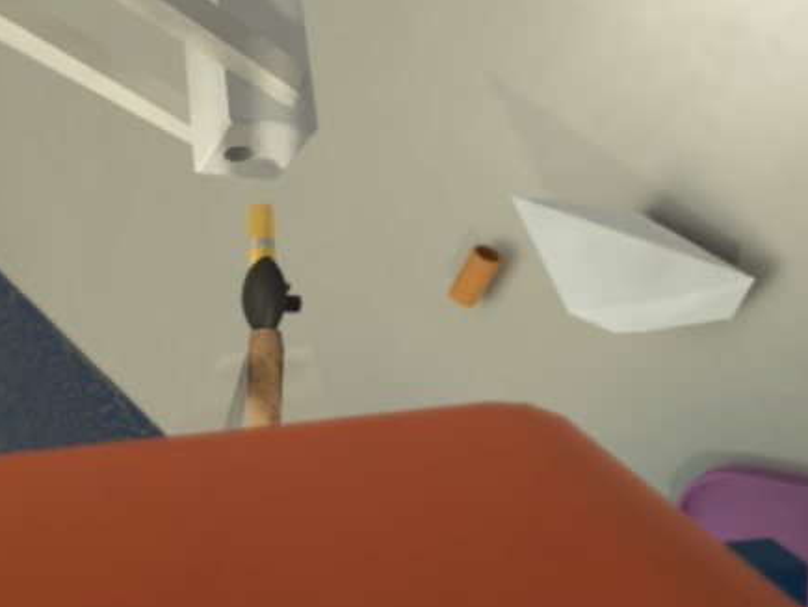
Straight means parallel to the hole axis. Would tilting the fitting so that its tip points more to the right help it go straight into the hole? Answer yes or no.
no
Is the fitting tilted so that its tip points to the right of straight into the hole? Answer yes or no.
yes
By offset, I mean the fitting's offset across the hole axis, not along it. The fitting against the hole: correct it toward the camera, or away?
away
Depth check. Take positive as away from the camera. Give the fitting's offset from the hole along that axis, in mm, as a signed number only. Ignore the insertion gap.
-1.7
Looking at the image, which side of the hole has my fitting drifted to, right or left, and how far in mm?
Right, 4.4 mm
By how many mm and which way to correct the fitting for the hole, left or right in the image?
4.4 mm left
